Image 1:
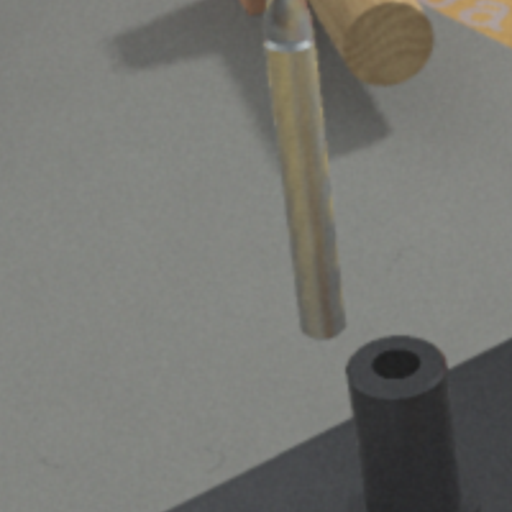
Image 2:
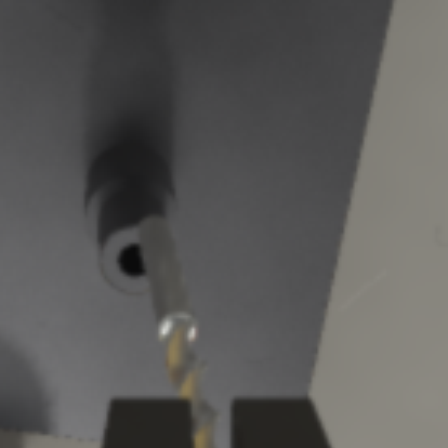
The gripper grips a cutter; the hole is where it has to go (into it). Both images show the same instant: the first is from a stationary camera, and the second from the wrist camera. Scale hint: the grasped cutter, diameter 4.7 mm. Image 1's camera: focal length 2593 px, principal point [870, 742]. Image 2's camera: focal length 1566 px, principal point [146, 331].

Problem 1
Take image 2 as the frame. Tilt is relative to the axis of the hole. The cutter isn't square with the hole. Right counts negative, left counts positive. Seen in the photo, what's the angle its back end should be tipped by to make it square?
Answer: 2.5°

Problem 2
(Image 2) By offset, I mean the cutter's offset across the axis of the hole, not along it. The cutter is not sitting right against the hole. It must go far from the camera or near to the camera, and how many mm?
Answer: Far from the camera, by 7 mm.

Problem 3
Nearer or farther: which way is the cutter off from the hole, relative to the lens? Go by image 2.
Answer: Nearer

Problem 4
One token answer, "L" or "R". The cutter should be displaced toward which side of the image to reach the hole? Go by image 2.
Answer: L

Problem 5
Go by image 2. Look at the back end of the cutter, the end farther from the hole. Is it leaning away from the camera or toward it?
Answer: Away

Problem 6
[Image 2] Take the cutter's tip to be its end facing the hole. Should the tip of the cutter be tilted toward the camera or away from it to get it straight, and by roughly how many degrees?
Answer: Away from the camera, 4.6°

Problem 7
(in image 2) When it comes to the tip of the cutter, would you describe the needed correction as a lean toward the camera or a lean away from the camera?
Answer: Away
